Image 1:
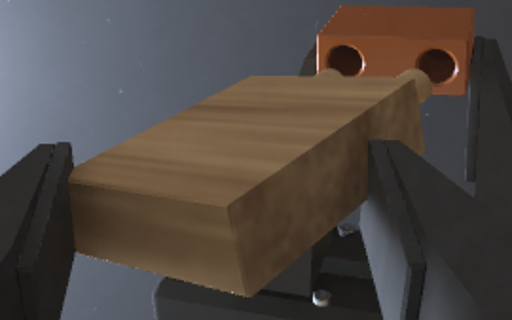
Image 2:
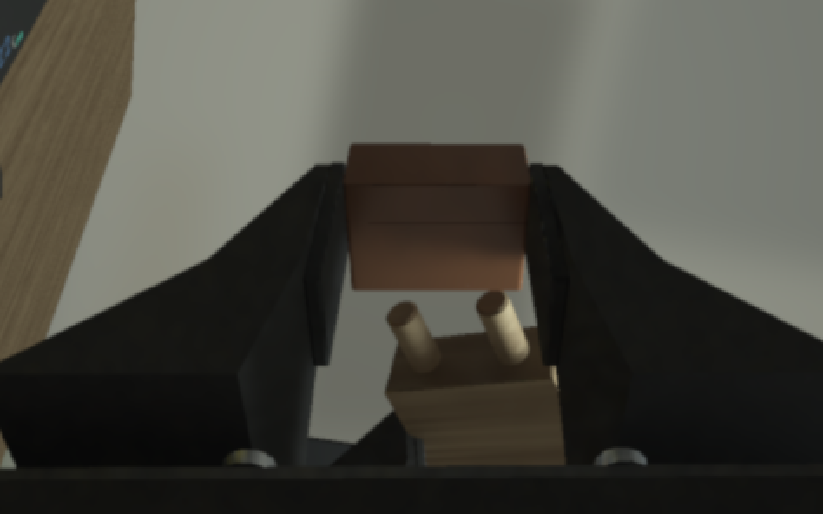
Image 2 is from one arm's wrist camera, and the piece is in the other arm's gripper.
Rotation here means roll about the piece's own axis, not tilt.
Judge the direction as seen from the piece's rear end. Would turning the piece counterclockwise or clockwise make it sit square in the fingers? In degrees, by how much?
14 degrees clockwise
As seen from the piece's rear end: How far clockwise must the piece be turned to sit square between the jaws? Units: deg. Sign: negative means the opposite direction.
14
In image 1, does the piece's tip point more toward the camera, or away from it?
Away
